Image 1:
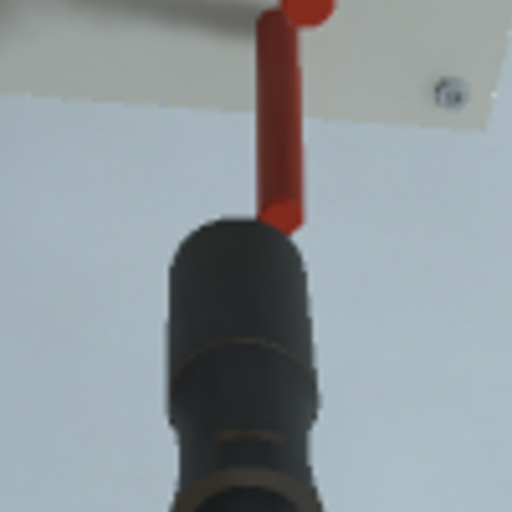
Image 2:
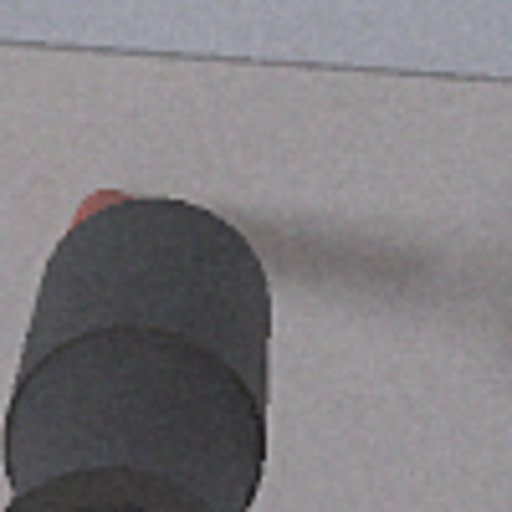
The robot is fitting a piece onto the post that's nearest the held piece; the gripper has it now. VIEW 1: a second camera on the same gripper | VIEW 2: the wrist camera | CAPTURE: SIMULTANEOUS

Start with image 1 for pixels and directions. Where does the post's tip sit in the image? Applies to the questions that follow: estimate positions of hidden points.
[281, 220]

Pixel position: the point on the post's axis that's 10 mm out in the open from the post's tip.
[282, 288]

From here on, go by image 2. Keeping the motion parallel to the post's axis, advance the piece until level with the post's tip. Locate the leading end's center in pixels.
[158, 285]

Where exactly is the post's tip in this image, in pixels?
[86, 289]

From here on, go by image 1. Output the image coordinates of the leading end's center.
[237, 278]

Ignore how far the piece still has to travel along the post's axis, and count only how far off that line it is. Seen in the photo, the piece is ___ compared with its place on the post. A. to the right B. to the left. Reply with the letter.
B

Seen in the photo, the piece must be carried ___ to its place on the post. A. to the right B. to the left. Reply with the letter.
A

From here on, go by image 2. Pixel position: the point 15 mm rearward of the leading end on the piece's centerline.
[140, 402]

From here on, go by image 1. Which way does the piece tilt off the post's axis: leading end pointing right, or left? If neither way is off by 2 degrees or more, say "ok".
ok

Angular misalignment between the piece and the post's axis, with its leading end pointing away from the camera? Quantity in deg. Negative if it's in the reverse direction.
11.7

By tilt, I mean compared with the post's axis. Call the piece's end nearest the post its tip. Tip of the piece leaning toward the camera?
No

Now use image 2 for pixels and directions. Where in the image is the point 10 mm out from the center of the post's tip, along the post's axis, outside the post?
[77, 314]

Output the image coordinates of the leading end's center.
[154, 306]

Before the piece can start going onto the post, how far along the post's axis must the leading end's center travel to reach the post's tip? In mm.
8 mm

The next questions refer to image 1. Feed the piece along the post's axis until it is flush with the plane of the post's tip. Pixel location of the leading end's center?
[238, 221]

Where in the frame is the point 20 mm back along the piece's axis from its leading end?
[242, 395]
